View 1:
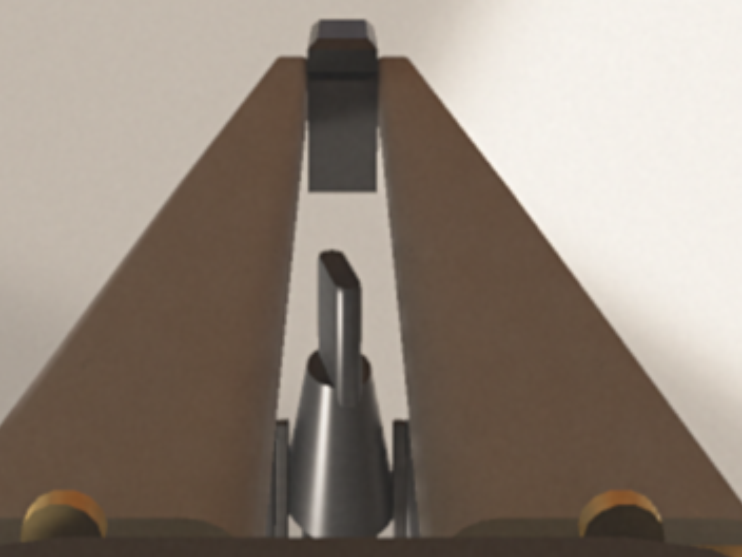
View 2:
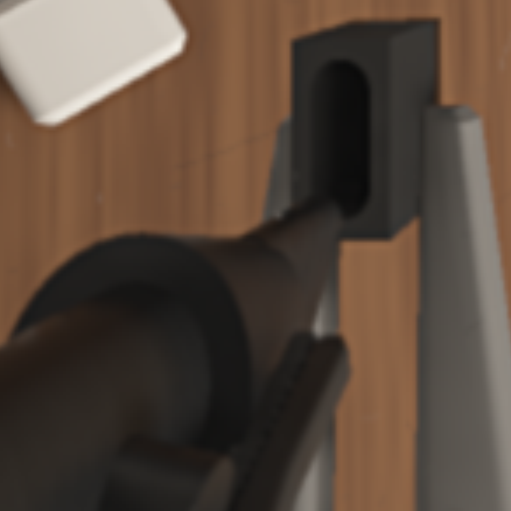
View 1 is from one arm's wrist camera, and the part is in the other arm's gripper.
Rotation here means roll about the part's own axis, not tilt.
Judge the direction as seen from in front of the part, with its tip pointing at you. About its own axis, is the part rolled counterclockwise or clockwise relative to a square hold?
counterclockwise
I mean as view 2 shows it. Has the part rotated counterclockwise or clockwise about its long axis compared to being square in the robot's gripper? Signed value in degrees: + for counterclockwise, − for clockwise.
-14
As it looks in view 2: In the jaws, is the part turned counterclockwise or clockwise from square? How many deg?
clockwise, 14°
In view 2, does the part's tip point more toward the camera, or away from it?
away
